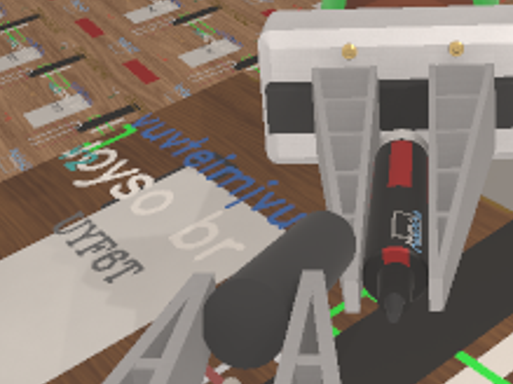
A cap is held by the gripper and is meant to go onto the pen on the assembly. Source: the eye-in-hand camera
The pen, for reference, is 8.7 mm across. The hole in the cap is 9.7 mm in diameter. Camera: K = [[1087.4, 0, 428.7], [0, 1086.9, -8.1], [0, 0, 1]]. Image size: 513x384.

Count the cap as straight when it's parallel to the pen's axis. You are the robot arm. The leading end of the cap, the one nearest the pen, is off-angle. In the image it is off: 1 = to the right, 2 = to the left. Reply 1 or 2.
1
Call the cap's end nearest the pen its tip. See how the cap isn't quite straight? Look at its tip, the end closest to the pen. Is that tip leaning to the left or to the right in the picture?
Right
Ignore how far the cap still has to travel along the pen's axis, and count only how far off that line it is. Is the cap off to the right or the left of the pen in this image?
The left
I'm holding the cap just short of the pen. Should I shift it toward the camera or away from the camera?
I should shift it away from the camera.
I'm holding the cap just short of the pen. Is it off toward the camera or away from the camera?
It's off toward the camera.
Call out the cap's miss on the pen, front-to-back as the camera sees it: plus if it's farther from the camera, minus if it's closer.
-31.9 mm
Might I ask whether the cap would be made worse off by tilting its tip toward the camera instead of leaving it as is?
No
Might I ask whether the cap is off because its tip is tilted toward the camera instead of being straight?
No
